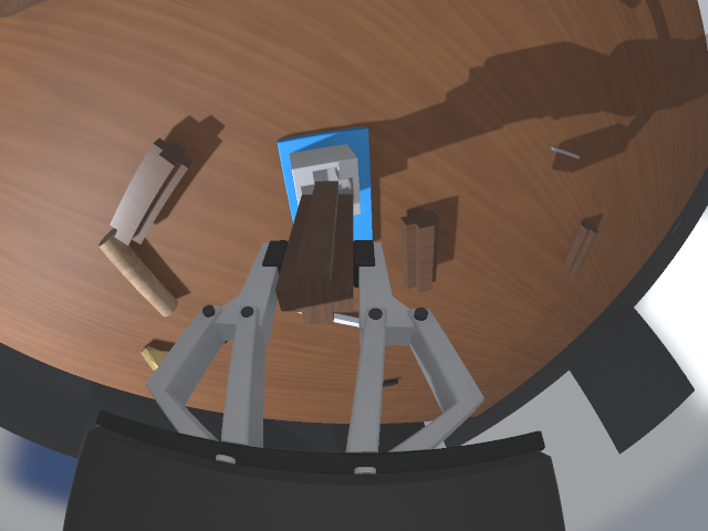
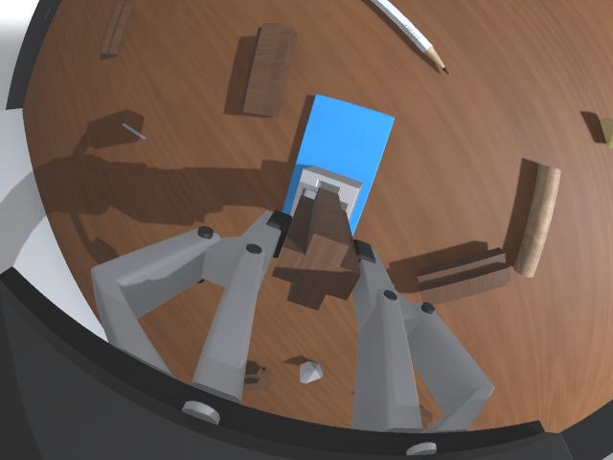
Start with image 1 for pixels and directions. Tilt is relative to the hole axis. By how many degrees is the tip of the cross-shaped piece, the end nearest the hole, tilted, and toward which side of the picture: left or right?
13.5° to the right
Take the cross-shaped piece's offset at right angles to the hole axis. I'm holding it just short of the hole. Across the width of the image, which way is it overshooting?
To the left.
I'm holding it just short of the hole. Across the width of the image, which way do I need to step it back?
To the right.
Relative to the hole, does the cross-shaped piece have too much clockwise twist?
Yes.
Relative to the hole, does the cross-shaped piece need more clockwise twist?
No.
